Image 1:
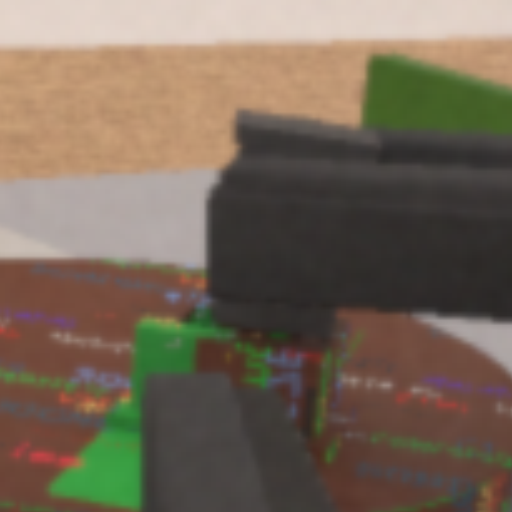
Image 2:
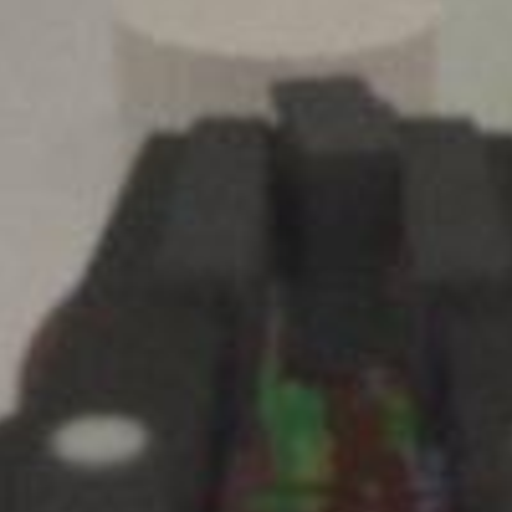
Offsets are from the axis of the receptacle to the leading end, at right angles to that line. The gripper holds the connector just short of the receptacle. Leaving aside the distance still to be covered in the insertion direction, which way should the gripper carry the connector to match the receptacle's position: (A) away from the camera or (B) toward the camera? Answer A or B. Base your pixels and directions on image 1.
A

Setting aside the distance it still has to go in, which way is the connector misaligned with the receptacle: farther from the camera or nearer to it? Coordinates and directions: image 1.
Nearer

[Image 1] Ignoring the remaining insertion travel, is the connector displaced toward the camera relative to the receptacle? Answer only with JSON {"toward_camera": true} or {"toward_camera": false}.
{"toward_camera": true}

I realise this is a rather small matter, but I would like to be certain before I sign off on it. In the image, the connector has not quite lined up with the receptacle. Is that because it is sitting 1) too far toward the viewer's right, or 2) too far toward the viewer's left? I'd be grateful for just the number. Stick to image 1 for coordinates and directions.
1

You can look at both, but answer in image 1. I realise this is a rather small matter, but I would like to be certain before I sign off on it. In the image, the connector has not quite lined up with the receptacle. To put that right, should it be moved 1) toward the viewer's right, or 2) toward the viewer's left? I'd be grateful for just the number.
2

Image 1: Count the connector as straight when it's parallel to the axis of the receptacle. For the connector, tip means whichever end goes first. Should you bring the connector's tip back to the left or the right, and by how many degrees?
The right, 4°
